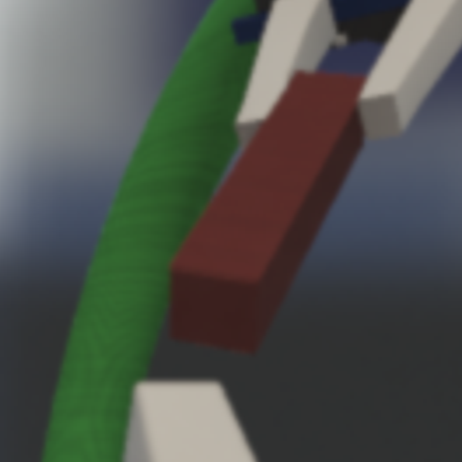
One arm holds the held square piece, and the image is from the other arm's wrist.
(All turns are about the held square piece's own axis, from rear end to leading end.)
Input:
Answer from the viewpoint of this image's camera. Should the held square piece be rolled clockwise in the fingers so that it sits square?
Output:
no
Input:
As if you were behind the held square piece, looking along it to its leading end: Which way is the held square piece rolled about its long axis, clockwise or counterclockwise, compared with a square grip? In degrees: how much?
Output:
17.4 deg counterclockwise
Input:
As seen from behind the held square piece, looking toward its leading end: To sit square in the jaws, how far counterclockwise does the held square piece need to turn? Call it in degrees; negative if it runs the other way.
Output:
-17.4
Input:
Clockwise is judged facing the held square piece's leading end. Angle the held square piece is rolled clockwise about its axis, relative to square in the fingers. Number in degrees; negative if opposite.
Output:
17.4
